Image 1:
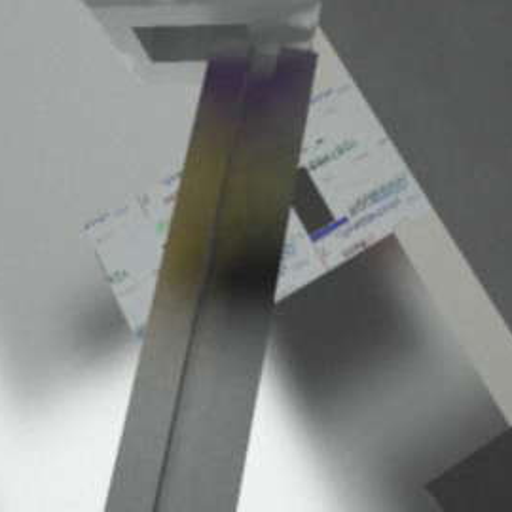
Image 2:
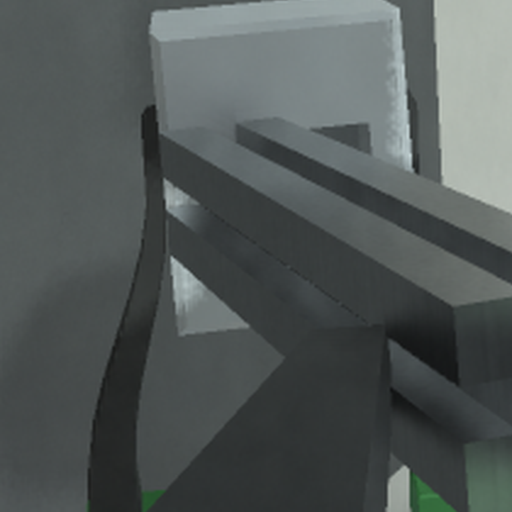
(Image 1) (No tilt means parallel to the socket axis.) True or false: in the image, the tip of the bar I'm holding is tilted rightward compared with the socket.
True

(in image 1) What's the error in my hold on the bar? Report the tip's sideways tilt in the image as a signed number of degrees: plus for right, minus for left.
12°

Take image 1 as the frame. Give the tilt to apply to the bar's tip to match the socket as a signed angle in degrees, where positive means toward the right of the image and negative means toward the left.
-12°

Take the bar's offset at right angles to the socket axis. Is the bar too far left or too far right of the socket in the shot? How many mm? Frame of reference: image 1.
Right, 14.1 mm

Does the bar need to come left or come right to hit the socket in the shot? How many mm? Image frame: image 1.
Left, 14.1 mm

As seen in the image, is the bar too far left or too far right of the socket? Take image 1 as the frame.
Too far right

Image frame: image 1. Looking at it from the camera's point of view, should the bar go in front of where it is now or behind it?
front

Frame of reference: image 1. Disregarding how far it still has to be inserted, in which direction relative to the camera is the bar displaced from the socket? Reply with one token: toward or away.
away
